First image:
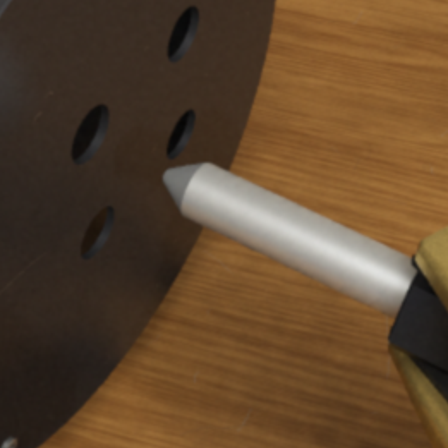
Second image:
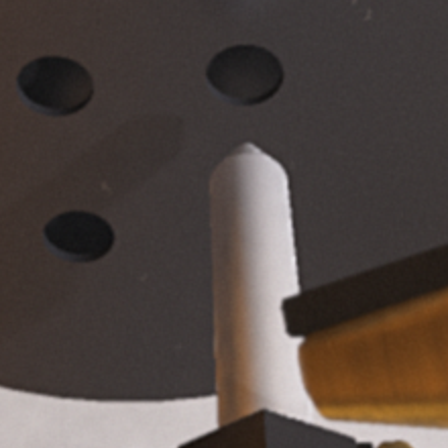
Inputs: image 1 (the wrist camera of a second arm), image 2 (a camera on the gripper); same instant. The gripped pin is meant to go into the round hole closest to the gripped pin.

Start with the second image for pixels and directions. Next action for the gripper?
It's lined up and straight, so slide it straight in.
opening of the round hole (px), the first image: x=90, y=134
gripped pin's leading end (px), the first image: x=166, y=175
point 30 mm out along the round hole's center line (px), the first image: x=228, y=200
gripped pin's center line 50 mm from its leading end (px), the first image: x=413, y=293
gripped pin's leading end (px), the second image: x=245, y=150
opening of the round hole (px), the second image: x=244, y=75
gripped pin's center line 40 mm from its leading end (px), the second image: x=262, y=391
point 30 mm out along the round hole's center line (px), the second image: x=254, y=218
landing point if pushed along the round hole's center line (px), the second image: x=240, y=73
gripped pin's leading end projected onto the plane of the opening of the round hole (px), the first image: x=89, y=138
